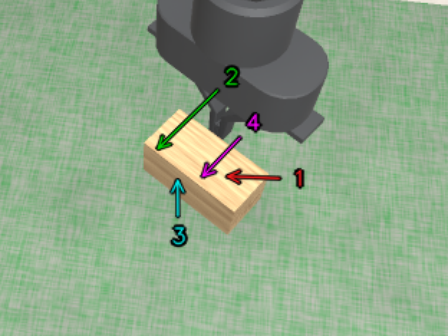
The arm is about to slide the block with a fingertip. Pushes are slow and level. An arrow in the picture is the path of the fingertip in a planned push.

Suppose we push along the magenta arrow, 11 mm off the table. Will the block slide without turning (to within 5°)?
Yes.
